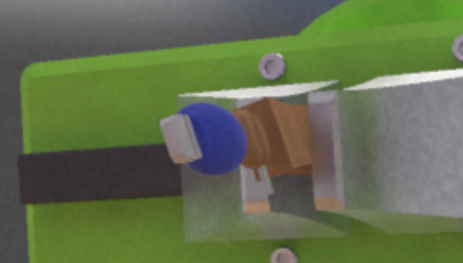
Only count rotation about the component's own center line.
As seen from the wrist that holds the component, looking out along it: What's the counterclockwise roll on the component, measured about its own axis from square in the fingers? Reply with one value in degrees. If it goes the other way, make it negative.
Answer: -16
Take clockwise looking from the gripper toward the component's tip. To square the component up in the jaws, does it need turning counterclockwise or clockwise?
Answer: Counterclockwise
